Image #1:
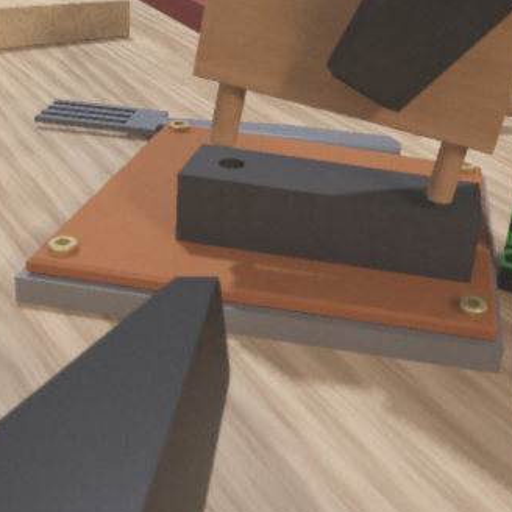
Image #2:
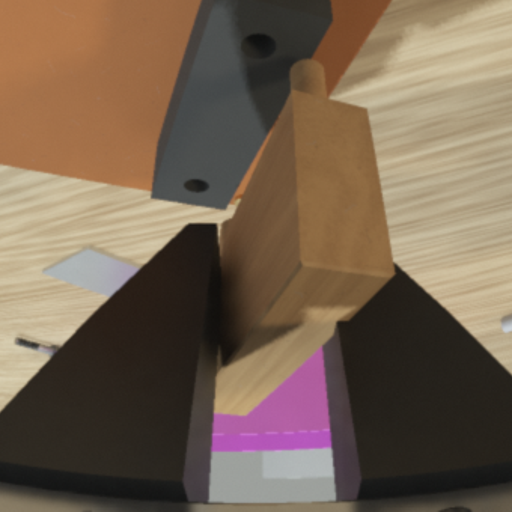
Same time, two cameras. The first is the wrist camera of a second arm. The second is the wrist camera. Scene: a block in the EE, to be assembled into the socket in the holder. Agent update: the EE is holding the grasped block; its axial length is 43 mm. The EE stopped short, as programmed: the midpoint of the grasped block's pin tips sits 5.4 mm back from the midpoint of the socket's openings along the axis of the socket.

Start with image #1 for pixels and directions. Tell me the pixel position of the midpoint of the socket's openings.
(335, 178)
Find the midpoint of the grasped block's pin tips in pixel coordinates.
(330, 171)
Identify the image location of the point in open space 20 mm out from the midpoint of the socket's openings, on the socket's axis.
(344, 94)
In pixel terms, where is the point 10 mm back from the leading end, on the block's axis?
(341, 127)
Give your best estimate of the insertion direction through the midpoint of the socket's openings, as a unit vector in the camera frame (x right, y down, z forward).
[-0.12, 0.92, 0.38]
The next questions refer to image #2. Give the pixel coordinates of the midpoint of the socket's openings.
(222, 127)
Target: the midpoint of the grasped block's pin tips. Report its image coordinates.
(264, 158)
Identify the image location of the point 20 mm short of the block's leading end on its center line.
(264, 243)
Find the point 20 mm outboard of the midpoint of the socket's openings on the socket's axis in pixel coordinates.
(217, 216)
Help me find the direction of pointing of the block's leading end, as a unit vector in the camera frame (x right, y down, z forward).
[-0.02, -0.74, 0.67]
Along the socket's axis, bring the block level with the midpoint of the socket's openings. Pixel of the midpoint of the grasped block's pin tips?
(264, 136)
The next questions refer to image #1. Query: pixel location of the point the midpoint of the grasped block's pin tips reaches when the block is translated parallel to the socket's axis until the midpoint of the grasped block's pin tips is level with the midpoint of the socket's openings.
(328, 194)
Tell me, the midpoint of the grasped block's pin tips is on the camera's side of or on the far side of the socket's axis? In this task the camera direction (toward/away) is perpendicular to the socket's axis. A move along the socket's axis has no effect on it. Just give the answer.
camera's side
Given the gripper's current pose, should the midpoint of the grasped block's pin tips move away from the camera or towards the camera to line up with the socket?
away
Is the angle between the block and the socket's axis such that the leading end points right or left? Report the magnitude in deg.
7° left
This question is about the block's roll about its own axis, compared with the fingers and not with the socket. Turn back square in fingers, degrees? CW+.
-18°
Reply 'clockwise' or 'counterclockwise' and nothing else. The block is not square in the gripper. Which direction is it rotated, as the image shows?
clockwise
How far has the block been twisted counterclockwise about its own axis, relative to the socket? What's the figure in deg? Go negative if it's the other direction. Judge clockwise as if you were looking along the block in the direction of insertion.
1
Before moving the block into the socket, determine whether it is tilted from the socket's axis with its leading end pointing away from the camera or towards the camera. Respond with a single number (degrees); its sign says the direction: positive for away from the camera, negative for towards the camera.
-2
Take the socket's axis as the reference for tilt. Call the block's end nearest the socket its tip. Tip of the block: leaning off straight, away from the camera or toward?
Toward
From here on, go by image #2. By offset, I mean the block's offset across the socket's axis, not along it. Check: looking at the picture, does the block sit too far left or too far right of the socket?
Too far right
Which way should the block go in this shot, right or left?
It should go left.
